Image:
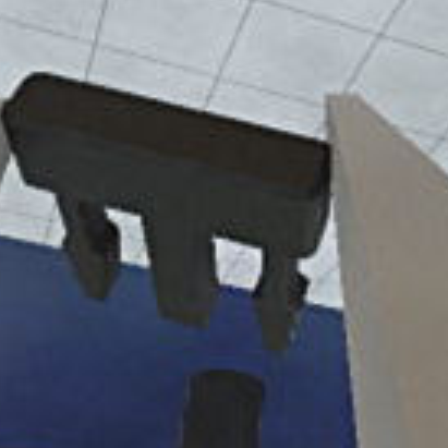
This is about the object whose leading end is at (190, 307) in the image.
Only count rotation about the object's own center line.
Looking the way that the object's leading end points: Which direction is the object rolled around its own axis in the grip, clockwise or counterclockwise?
clockwise
